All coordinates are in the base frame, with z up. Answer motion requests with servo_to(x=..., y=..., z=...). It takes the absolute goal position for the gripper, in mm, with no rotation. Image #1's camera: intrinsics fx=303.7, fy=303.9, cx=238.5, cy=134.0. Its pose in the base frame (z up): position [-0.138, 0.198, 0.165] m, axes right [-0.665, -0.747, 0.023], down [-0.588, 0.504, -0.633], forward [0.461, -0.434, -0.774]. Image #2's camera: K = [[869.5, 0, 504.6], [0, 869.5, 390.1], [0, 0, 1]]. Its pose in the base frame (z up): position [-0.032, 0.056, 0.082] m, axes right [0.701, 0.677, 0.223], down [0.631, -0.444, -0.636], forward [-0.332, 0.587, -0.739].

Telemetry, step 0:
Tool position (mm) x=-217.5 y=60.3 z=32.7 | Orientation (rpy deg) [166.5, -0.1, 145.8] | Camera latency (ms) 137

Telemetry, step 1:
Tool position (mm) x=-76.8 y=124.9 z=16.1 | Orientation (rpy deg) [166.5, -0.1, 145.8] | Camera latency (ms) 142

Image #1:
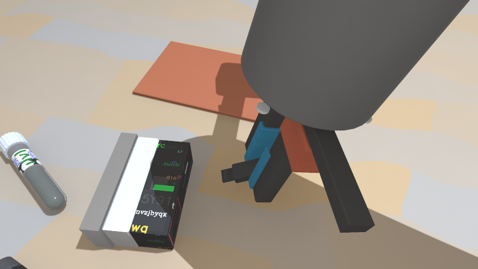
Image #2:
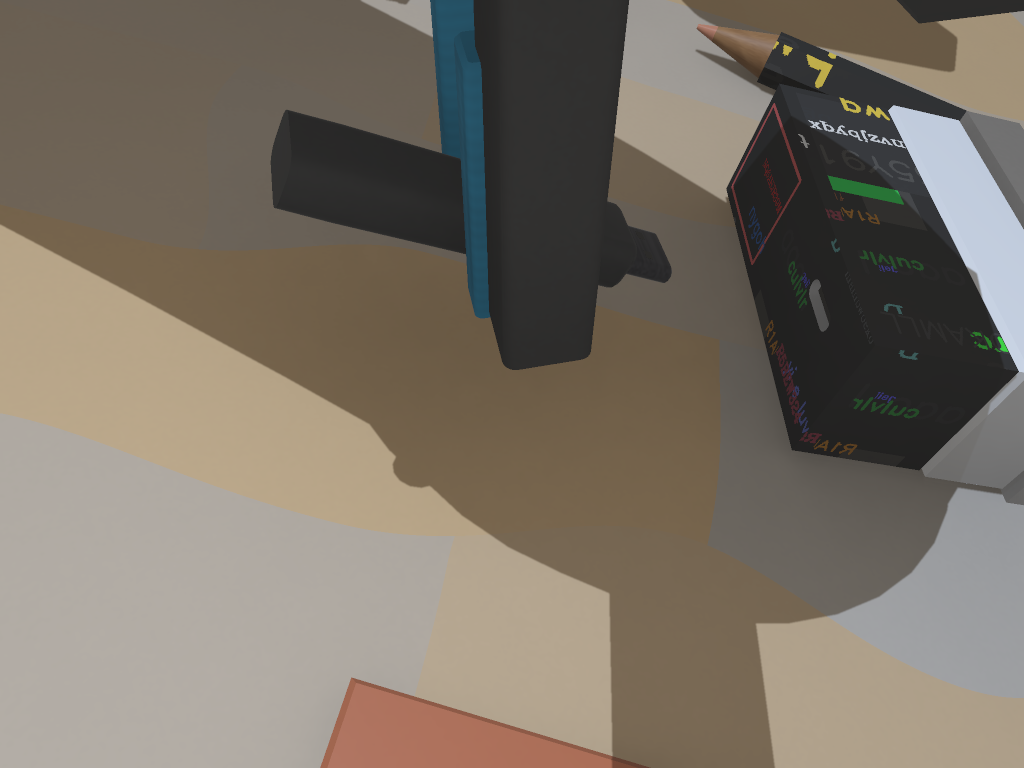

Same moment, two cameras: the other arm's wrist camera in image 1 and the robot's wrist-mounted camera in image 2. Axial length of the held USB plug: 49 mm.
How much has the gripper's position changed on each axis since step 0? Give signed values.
x=140.7 y=64.6 z=-16.6
